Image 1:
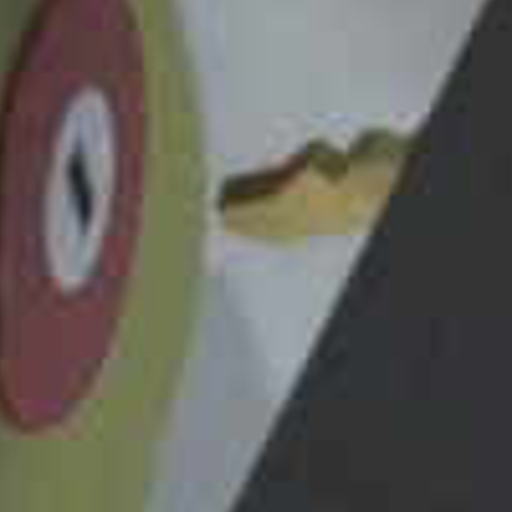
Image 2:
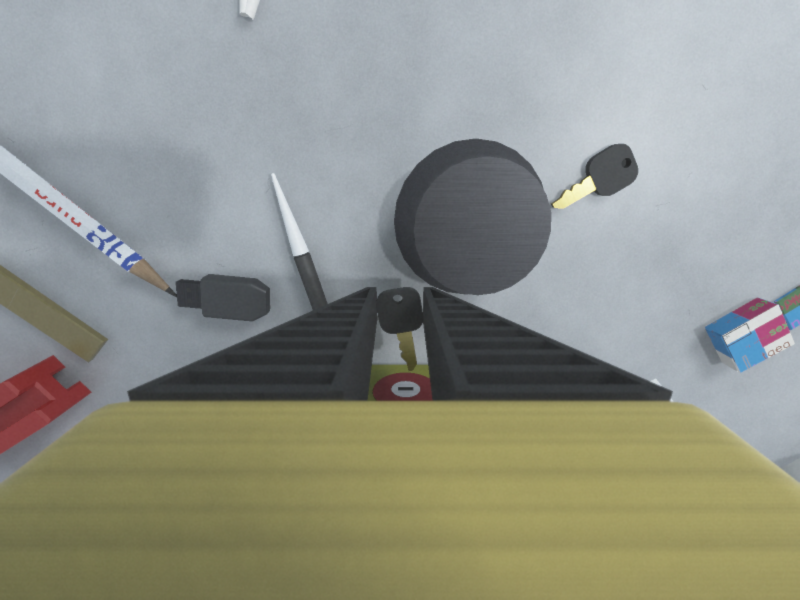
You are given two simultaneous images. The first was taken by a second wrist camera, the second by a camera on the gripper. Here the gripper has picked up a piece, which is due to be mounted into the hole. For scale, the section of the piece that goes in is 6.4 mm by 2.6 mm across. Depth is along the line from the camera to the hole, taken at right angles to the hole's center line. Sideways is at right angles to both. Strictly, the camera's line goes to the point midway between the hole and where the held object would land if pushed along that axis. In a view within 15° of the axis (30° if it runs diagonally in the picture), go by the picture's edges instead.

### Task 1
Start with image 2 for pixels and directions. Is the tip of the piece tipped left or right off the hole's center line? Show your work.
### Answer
Tip at (410, 369)
30 mm back along its center line: (398, 303)
If it were straight, that would be at (411, 303)
The difference has a component of 12.7 px left
At about 2.49 px/mm, that's 12.7 / 2.49 = 5.1 mm
Its rear end leans asin(5.1 / 30) = 10° that way, so its tip points right
=> Right
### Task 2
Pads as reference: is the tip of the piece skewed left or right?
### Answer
Right
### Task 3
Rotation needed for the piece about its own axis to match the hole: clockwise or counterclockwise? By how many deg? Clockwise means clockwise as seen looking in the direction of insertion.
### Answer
0°
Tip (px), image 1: (222, 204)
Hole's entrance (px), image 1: (80, 187)
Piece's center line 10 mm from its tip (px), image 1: (361, 179)
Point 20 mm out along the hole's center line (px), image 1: (368, 178)
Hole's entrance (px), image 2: (405, 388)
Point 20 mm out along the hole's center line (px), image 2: (406, 347)
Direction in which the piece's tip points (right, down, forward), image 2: [0.17, 0.94, 0.31]
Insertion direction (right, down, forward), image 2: [0.00, 0.94, 0.33]
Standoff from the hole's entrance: 9.6 mm
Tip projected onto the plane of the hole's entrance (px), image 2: (410, 388)
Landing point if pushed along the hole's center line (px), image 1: (86, 208)
